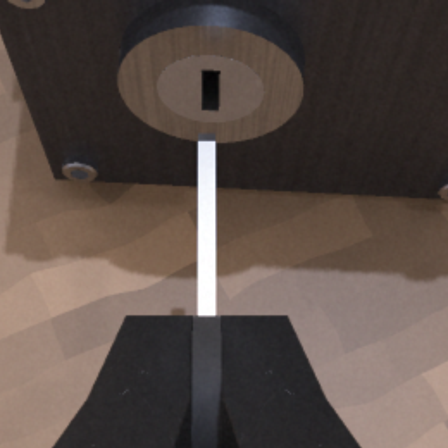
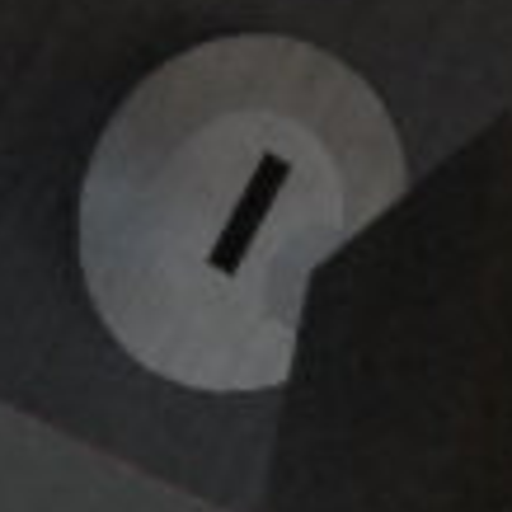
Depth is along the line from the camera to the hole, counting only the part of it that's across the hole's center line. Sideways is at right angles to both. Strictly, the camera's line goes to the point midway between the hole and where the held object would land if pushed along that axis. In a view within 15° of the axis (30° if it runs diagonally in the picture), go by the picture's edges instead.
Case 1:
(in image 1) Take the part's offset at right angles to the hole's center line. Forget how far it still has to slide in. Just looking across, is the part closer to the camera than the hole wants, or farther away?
closer
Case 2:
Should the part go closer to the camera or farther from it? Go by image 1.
Farther
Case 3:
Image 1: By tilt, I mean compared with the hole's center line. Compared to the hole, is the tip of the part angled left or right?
Left.
